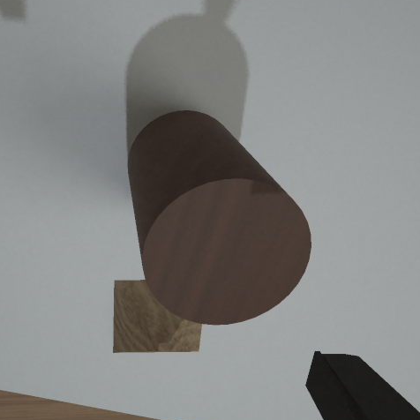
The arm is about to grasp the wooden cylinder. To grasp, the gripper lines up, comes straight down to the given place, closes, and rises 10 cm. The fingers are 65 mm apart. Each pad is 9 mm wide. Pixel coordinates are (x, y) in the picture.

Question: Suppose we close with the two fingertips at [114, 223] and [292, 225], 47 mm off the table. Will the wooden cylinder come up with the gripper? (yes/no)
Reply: yes
